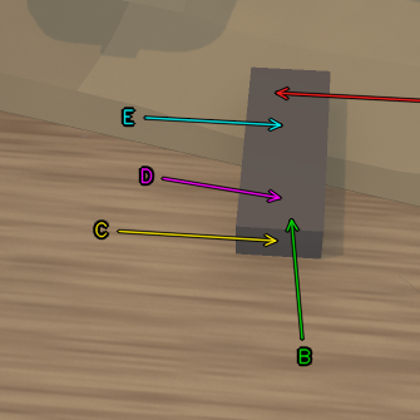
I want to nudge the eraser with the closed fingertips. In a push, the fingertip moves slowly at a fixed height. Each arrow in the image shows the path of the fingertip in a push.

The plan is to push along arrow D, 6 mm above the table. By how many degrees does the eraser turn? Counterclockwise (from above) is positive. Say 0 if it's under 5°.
24
